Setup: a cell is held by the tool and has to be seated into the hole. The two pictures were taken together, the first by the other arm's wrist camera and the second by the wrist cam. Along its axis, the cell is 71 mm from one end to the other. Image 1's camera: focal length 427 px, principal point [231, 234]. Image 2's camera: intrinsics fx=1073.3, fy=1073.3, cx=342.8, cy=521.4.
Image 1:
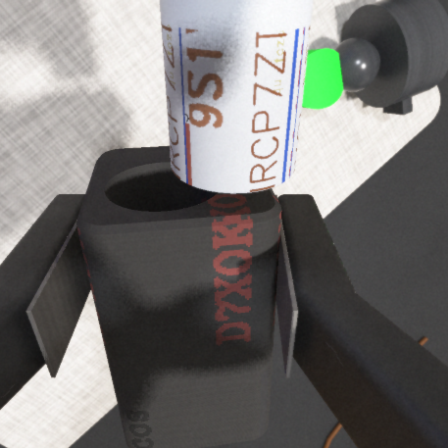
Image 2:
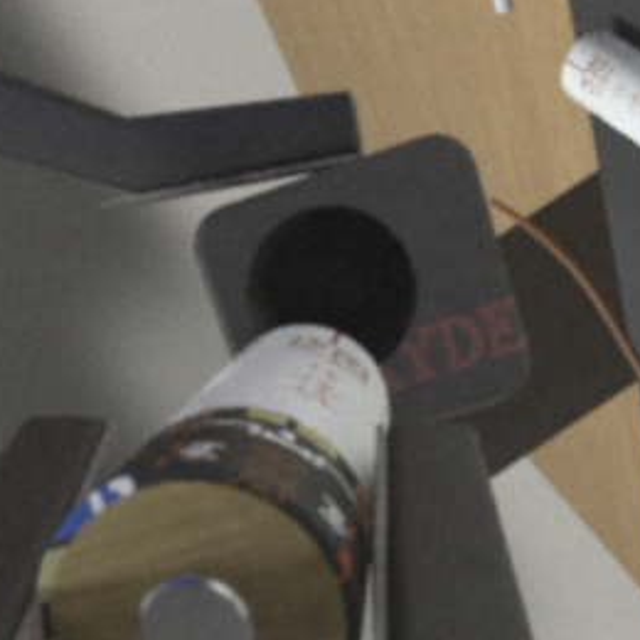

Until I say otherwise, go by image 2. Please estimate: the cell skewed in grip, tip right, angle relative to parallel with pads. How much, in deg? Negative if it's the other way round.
2

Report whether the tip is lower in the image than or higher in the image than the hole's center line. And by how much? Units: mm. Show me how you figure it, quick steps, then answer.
Tip at [305, 409], hole at [331, 294]
Gap along the axis ≈ 5.9 mm
Pushed straight in, it lands at [307, 401]
Its miss has a component of 107.6 px down in the image
Scale that way ≈ 7.8 px/mm
Offset = 107.6 / 7.8 = 13.8 mm
=> 13.8 mm lower

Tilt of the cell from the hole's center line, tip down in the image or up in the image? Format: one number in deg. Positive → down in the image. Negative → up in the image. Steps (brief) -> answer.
Tip at [305, 409]
50 mm back along its center line: [244, 530]
If it were straight, that would be at [268, 513]
The difference has a component of 17.4 px down in the image
At about 11.92 px/mm, that's 17.4 / 11.92 = 1.5 mm
Its back end leans asin(1.5 / 50) = 2° that way, so its tip points up in the image
=> -2
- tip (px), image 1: [233, 165]
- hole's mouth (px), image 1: [164, 183]
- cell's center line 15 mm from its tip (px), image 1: [234, 74]
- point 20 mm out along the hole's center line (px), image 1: [153, 72]
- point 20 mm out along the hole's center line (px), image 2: [325, 305]
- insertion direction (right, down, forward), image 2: [0.03, -0.27, 0.96]
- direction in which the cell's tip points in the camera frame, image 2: [0.06, -0.30, 0.95]
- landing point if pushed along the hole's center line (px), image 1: [233, 196]
